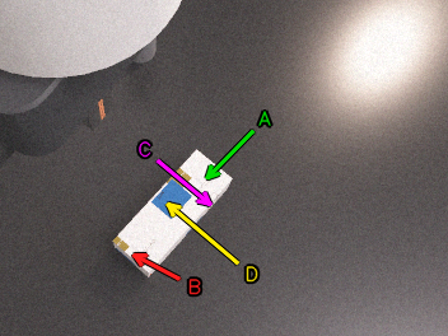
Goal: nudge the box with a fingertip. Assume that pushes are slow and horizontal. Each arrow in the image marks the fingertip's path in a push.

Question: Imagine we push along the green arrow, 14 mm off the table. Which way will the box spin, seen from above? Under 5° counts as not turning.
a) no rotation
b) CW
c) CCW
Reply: a
